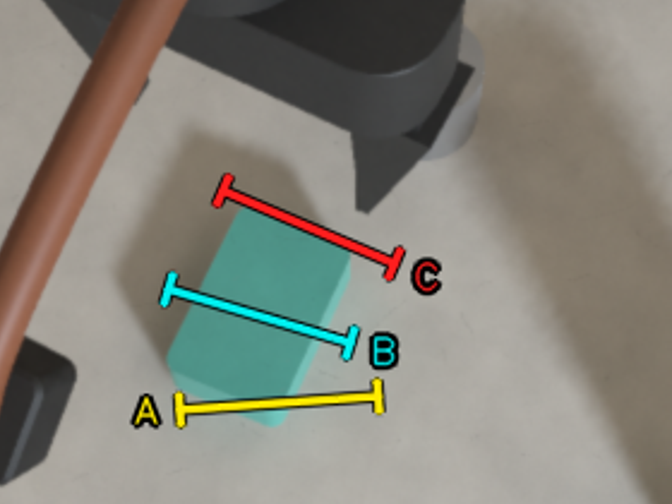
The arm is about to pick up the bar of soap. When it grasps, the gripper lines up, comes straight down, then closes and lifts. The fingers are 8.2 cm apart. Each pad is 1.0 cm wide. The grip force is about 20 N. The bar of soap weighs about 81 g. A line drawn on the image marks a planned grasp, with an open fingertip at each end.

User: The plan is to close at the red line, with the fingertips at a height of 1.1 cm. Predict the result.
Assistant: A finger catches its edge, and pushes it aside.
